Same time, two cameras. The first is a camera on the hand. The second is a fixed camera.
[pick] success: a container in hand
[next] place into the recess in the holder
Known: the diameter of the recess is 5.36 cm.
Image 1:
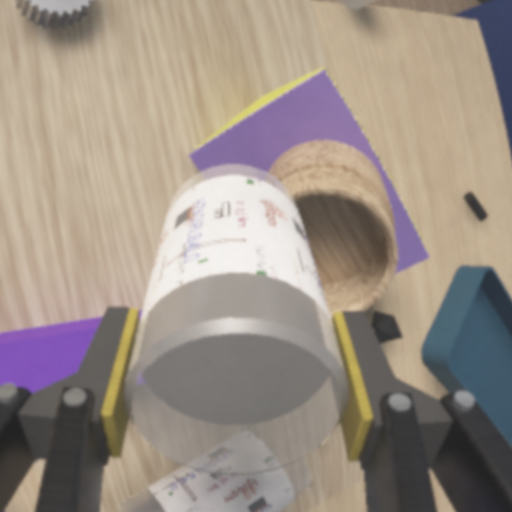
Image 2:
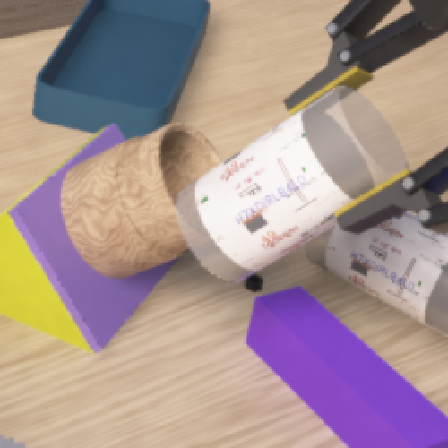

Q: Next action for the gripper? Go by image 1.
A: Tilt the container's rear end 10.1 degrees left, pivoting on its leading end. Move the container 37.2 mm right and 12.9 mm farther from the camera. Then guide it straight in.
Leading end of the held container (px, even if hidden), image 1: [233, 225]
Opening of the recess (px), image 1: [323, 259]
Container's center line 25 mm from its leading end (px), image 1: [233, 258]
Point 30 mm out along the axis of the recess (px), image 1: [323, 300]
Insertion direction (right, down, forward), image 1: [0.23, -0.52, 0.82]
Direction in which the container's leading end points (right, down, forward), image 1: [0.06, -0.53, 0.85]
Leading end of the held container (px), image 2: [209, 236]
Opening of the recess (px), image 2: [197, 178]
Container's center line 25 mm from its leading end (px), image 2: [250, 210]
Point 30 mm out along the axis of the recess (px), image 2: [246, 157]
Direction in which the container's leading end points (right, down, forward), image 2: [-0.67, 0.53, 0.53]
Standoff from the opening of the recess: 10.5 mm
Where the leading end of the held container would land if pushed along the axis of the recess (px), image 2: [191, 243]
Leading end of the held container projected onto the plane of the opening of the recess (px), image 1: [237, 214]

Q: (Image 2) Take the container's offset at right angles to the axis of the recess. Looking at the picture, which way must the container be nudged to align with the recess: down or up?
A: Up

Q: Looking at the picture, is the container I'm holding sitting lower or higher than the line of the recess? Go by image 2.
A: lower
